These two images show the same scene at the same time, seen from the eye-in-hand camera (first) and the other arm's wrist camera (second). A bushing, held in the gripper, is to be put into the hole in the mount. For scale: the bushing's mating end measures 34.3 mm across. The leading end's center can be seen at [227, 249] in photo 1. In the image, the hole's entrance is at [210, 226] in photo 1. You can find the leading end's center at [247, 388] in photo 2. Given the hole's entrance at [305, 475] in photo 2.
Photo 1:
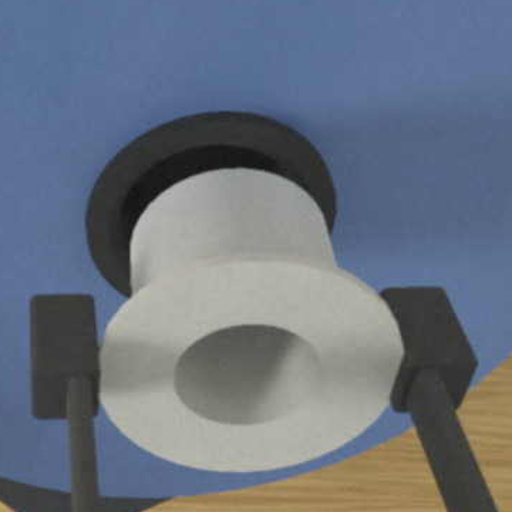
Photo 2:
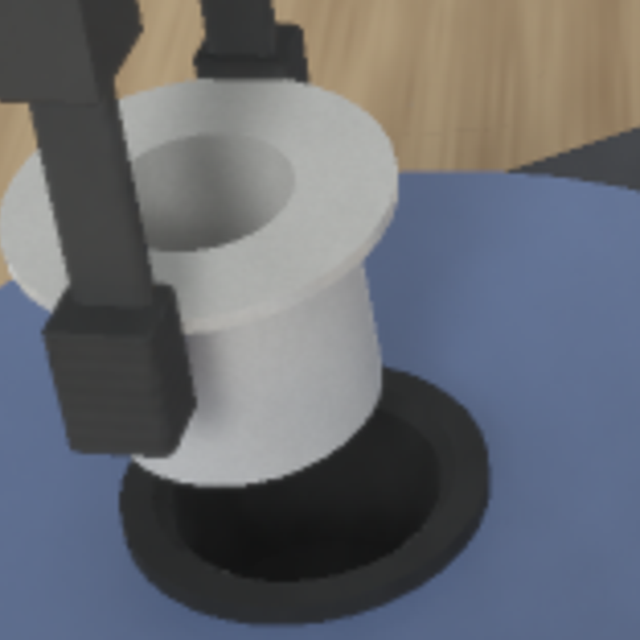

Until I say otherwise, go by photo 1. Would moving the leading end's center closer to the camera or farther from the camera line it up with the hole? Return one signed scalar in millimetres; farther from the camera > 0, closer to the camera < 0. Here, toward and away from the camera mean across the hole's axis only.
+5.6

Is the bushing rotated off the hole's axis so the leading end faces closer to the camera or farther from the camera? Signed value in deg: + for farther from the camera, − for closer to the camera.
+2.5

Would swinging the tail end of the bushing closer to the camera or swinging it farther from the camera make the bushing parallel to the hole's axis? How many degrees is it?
2.5° farther

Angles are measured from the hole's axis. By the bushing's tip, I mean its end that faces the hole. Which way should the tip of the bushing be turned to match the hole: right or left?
Left
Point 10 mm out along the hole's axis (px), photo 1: [218, 260]
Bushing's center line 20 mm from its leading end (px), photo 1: [238, 325]
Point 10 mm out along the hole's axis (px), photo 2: [296, 416]
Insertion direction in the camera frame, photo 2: [0.00, 0.80, 0.60]
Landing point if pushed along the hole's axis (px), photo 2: [261, 470]
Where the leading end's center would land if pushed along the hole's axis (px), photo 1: [216, 201]

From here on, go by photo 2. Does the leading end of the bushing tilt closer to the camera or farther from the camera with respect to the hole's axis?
Farther

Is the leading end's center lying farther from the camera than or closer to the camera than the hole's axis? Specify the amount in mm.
2.5 mm farther
